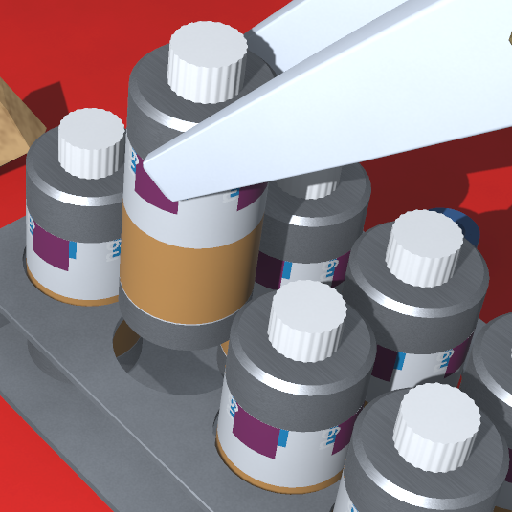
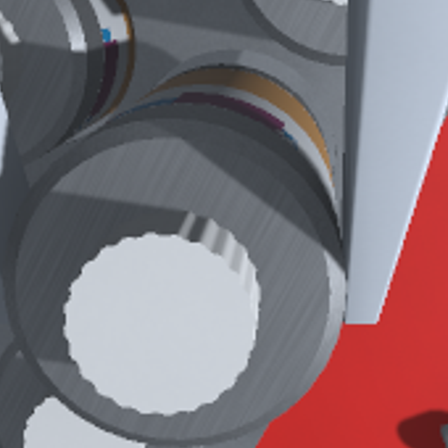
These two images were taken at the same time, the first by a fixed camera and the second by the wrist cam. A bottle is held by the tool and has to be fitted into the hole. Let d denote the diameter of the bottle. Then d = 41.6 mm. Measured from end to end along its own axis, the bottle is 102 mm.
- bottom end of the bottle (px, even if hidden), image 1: (184, 305)
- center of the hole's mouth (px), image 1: (180, 342)
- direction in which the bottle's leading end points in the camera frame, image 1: [-0.02, 0.69, 0.72]
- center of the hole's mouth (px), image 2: (233, 152)
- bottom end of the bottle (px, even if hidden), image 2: (226, 167)
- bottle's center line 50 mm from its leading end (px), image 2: (203, 221)
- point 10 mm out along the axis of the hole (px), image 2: (230, 160)
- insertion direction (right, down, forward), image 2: [-0.01, -0.26, 0.97]
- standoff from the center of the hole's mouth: 17.0 mm
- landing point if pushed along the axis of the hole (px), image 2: (232, 154)
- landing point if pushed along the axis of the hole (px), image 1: (180, 341)
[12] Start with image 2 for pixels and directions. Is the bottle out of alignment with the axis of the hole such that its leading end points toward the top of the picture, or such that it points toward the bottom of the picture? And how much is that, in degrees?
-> 0°
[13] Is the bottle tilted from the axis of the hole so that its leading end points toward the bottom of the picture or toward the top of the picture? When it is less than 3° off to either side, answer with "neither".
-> neither
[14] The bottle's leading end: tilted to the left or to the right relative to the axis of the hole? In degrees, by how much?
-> 0°
